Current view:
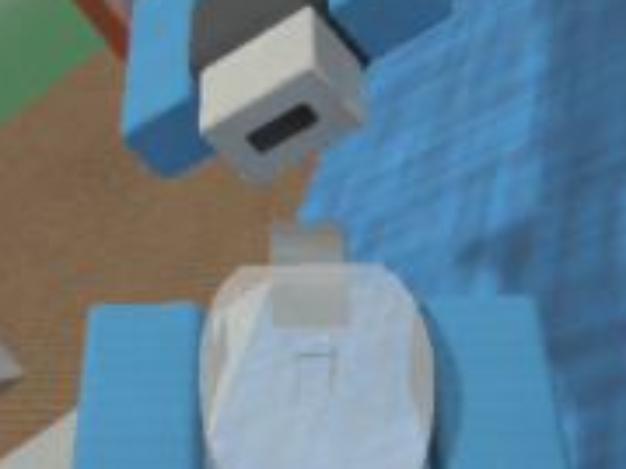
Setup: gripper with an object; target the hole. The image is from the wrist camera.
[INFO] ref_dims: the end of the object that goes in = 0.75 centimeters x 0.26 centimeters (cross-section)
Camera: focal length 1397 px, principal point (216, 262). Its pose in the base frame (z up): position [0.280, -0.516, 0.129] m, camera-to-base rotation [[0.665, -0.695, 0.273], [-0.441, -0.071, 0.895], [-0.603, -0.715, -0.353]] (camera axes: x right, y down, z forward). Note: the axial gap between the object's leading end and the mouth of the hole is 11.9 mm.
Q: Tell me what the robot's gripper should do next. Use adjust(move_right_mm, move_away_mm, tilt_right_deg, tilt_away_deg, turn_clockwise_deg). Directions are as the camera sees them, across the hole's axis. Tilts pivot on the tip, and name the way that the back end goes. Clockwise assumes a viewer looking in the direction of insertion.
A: adjust(-2.2, -3.5, 0, 0, -35)
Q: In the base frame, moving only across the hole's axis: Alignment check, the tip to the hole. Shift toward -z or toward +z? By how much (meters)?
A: +z, 0.004 m
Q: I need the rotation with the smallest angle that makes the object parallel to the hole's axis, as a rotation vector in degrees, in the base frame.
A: [0, 0, 0]
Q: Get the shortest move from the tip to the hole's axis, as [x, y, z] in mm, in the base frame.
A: [-0.6, -0.8, 4.1]
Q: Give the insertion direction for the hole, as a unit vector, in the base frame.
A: [0.69, 0.68, 0.24]
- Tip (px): (307, 229)
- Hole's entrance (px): (282, 128)
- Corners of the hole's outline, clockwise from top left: (243, 137), (304, 102), (320, 120), (260, 154)
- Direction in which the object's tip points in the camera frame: [0.02, -0.70, 0.71]
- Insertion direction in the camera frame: [0.02, -0.70, 0.71]
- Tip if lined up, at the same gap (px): (284, 204)
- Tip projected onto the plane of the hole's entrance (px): (304, 153)
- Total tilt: 0°
